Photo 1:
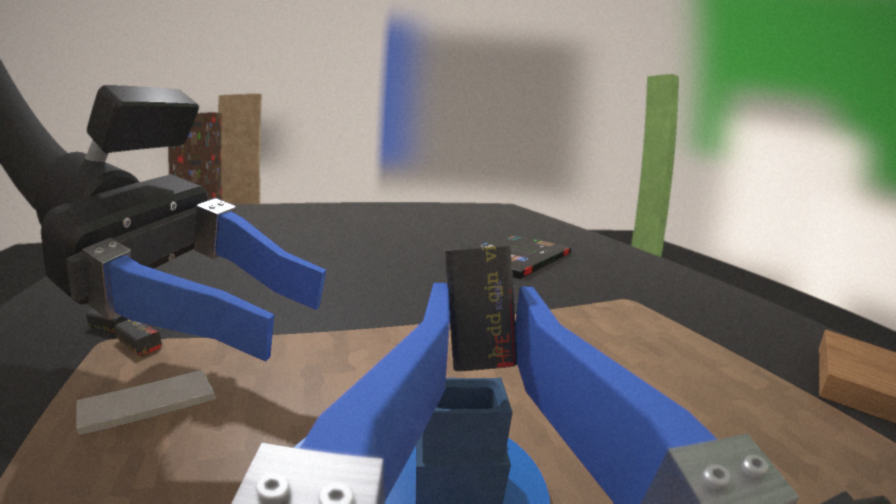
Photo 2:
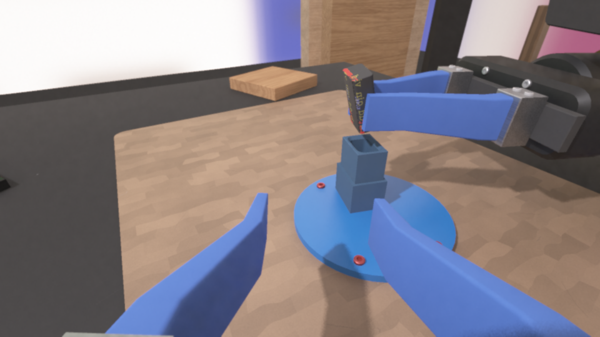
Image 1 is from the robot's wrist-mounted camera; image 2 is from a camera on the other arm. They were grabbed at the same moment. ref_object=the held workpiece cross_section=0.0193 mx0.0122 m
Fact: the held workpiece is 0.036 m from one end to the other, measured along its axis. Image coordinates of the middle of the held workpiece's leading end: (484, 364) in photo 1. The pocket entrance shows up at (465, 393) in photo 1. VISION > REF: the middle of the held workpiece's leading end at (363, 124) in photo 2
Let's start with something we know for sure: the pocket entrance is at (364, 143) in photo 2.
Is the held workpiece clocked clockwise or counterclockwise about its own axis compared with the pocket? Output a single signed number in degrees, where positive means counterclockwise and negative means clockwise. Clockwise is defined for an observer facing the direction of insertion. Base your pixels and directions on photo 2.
-2
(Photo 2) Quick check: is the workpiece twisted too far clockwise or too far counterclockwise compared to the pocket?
clockwise
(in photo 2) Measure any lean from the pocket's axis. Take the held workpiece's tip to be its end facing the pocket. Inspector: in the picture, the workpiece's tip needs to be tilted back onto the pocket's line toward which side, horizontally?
Left
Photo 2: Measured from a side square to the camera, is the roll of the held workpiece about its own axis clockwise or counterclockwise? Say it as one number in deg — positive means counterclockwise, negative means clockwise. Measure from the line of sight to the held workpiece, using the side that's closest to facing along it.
17
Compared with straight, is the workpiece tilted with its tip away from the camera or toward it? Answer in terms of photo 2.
It's tilted with its tip away from the camera.
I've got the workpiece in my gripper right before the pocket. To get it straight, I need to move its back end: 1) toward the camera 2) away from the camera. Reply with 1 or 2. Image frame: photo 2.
2
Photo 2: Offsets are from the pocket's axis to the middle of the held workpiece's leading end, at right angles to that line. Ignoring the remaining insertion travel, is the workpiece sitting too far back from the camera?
Yes.
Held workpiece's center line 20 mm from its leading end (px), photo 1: (480, 300)
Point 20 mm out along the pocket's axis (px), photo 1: (470, 338)
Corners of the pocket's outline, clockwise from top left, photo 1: (433, 382), (493, 382), (500, 404), (435, 405)
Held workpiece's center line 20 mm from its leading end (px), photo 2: (360, 96)
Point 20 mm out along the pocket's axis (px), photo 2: (367, 114)
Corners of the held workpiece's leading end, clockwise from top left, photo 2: (350, 119), (367, 114), (379, 128), (360, 134)
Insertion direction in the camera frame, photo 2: [0.02, 0.85, 0.53]
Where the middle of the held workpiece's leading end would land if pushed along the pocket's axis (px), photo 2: (362, 140)
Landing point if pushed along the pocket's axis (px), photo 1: (480, 394)
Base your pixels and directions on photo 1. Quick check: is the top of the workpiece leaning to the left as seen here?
Yes.
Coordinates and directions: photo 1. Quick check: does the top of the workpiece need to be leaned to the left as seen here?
No.
